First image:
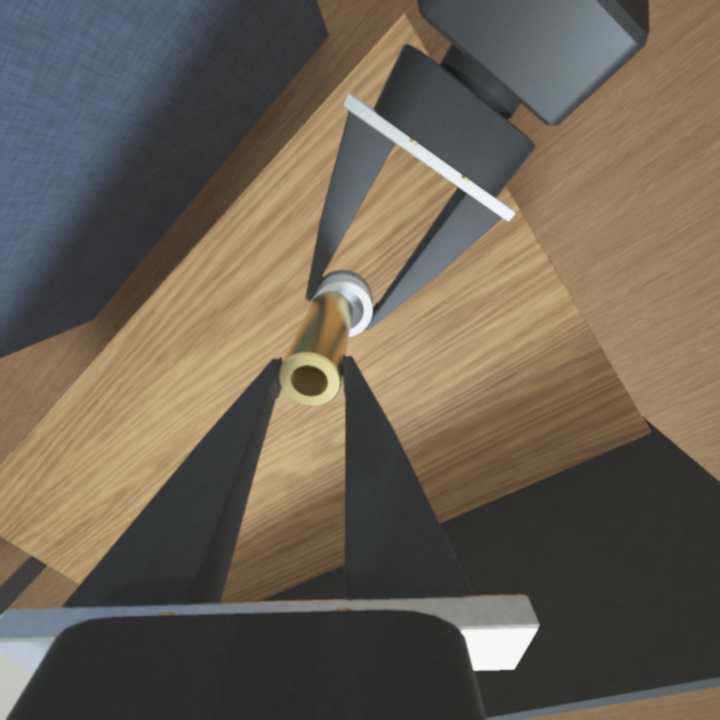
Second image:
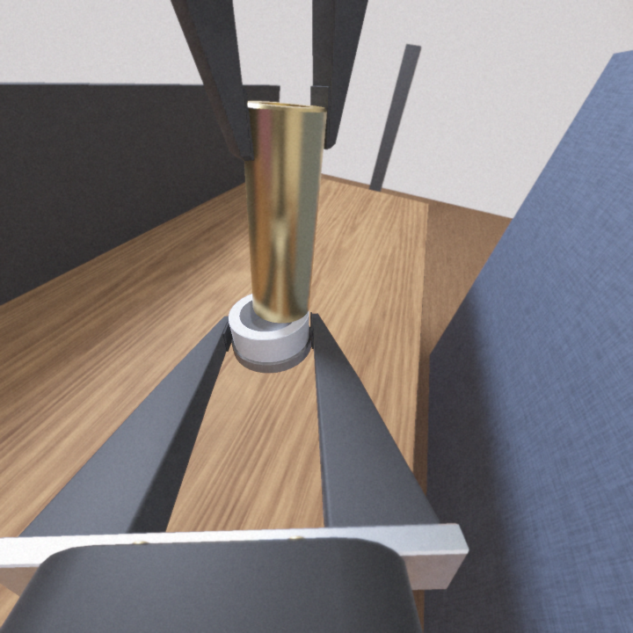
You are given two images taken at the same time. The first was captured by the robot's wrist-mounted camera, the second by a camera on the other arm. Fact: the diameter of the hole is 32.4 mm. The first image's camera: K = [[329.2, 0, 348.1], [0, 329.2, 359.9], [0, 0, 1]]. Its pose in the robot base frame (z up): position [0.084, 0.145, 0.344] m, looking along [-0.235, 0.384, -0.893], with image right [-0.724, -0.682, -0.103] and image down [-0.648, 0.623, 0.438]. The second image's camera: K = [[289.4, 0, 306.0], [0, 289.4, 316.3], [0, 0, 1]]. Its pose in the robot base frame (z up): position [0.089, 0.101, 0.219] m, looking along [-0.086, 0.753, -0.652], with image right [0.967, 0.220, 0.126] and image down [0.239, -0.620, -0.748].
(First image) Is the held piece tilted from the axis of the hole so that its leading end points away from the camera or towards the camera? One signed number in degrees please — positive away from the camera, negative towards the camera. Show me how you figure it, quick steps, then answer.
If it were straight, the held piece would be seen about 24° from end-on
It's seen about 23° from end-on
Its back end leans 24 - 23 = 1° towards the camera, so its leading end points away from the camera
Answer: 1

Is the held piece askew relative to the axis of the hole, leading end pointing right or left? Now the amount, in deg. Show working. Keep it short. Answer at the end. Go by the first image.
Leading end at (331, 312)
50 mm back along its center line: (321, 343)
If it were straight, that would be at (328, 346)
The difference has a component of 7.2 px left
At about 1.69 px/mm, that's 7.2 / 1.69 = 4.3 mm
Its back end leans asin(4.3 / 50) = 5° that way, so its leading end points right
Answer: right, 5 degrees

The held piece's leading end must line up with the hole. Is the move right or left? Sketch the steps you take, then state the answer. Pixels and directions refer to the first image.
Leading end at (331, 312), hole at (342, 311)
Gap along the axis ≈ 2.0 mm
Pushed straight in, it lands at (331, 310)
Its miss has a component of 10.5 px left
Scale that way ≈ 1.37 px/mm
Offset = 10.5 / 1.37 = 7.7 mm
Answer: right

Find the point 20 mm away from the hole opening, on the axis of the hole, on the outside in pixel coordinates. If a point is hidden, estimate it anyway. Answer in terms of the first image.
(341, 323)

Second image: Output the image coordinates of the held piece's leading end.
(281, 305)

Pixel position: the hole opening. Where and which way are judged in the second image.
(268, 312)

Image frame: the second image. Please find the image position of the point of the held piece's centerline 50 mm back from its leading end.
(282, 215)

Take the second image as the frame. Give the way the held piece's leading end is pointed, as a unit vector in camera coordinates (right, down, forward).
[-0.07, 0.78, 0.62]

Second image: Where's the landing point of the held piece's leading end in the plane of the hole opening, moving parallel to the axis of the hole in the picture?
(281, 308)

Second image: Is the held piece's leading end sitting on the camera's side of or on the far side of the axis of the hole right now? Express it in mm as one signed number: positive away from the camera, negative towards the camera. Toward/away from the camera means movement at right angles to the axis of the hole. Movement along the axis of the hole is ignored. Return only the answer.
2.5
